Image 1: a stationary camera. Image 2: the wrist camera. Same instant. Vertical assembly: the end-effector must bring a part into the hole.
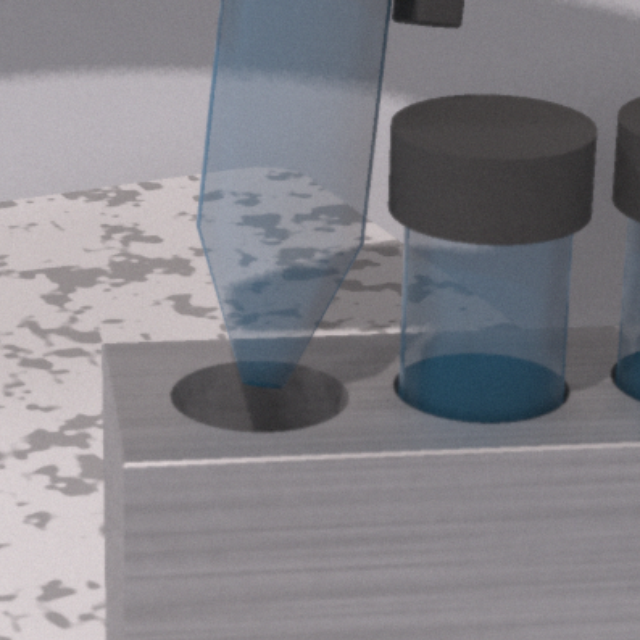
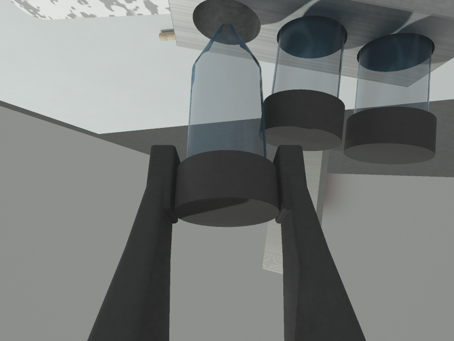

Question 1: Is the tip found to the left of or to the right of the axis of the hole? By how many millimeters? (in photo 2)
0.4 mm right
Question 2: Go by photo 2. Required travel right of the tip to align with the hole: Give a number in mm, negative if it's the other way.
-0.4
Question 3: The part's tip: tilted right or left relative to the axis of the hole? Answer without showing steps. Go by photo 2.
left
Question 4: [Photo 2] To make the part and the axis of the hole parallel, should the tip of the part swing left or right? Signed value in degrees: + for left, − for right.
-6.8
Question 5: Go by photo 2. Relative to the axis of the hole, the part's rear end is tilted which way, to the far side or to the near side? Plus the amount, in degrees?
16.3 degrees to the near side
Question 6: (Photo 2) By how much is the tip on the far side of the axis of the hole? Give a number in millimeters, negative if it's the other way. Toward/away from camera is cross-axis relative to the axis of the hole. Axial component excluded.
0.7
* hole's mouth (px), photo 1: (259, 395)
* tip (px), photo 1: (263, 384)
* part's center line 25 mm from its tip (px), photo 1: (282, 209)
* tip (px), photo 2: (226, 30)
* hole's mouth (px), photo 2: (226, 24)
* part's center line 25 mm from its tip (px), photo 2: (226, 83)
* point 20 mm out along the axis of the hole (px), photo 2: (218, 74)
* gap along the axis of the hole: 2.0 mm
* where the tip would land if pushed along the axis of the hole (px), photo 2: (227, 25)
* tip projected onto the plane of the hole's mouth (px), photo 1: (263, 397)
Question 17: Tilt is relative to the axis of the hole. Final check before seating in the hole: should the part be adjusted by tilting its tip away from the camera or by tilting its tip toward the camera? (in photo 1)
It should be adjusted by tilting its tip 16.7° away from the camera.
